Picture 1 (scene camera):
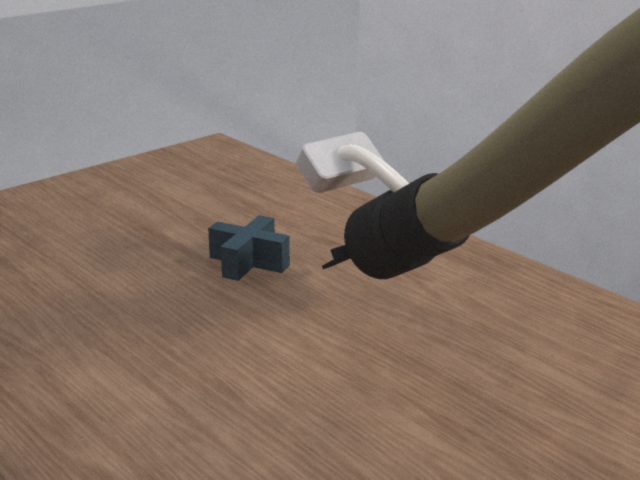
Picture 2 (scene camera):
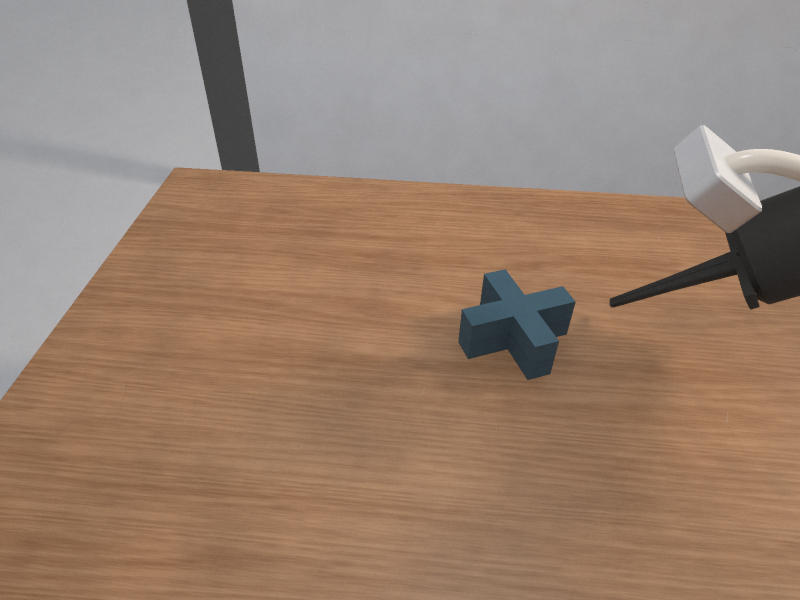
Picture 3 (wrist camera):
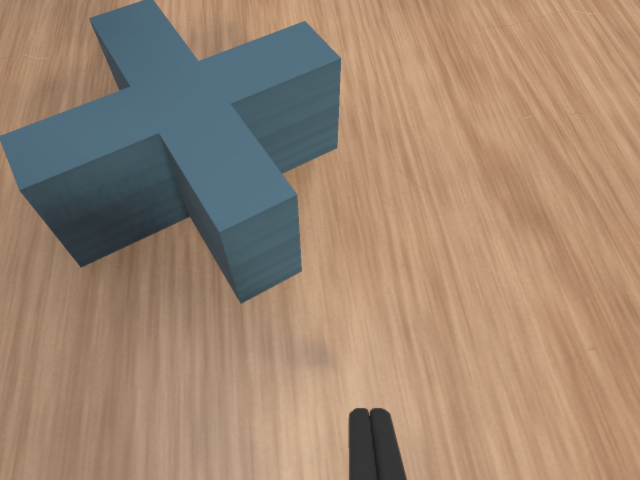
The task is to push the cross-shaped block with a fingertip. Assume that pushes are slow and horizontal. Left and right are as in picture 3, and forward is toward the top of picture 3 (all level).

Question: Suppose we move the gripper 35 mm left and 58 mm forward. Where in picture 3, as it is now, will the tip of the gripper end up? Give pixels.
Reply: (225, 190)

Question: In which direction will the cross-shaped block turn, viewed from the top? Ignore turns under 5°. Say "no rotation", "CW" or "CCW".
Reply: no rotation
